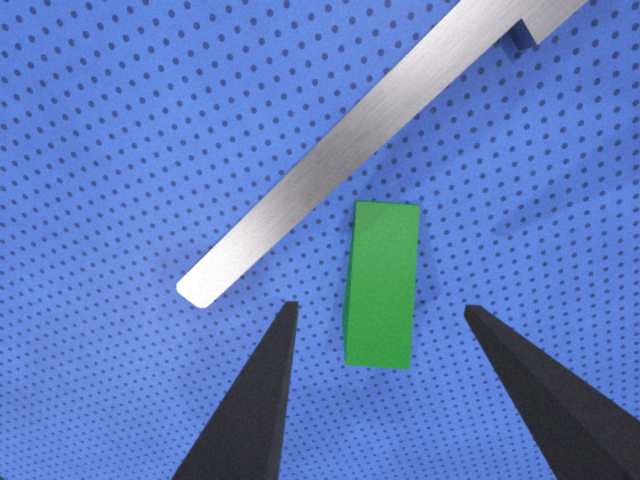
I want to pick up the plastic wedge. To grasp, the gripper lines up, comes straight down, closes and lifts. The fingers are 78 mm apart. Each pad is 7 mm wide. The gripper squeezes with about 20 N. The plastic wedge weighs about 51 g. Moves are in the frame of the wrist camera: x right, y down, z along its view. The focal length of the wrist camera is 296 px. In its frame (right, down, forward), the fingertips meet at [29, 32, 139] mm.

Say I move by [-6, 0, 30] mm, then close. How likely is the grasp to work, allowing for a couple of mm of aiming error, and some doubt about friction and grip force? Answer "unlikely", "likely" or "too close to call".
likely

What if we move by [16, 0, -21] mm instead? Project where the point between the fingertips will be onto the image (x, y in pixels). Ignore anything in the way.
[431, 319]

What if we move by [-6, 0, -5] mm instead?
[370, 310]

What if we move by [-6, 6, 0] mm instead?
[367, 320]

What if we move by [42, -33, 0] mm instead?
[469, 236]

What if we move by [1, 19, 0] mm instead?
[384, 347]

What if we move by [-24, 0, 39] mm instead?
[327, 293]

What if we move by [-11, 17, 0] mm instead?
[358, 344]
